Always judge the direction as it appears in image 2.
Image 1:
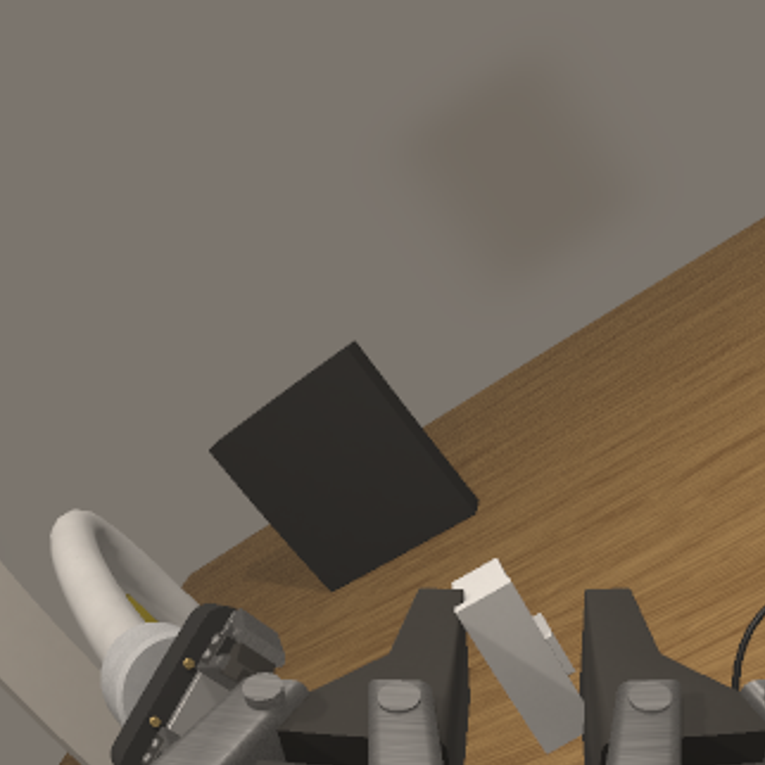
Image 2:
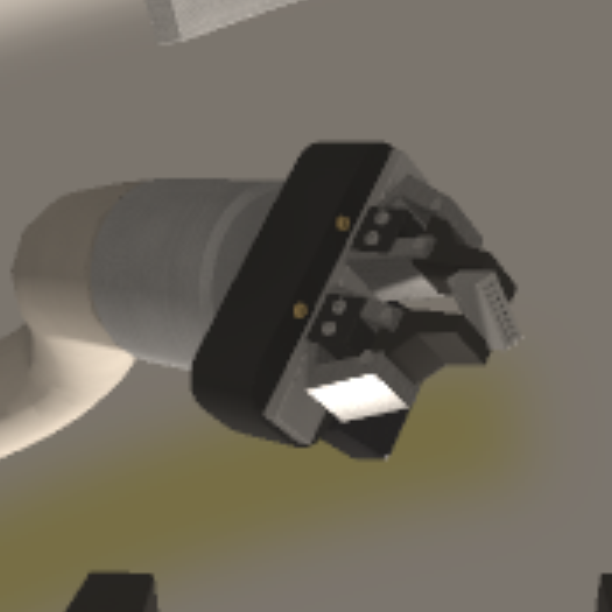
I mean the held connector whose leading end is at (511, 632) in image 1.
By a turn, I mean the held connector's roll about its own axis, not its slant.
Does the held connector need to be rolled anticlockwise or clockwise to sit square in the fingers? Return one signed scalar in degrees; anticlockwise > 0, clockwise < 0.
+29

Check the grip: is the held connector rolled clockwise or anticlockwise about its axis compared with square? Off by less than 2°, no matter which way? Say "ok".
clockwise
